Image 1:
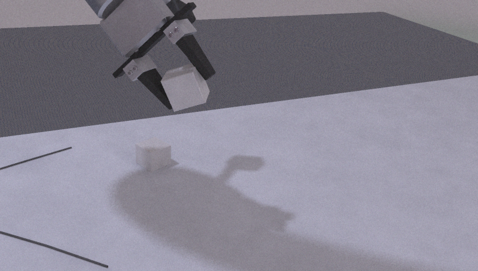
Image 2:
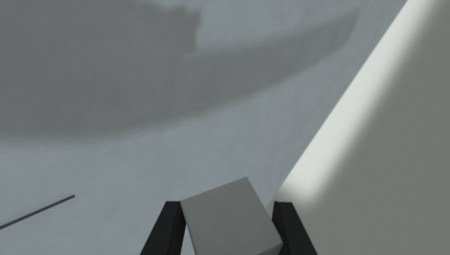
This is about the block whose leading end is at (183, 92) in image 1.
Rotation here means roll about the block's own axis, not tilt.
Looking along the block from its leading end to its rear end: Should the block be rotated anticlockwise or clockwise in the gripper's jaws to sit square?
Anticlockwise

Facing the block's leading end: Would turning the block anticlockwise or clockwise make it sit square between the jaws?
Anticlockwise

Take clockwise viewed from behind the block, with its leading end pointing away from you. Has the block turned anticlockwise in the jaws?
Yes
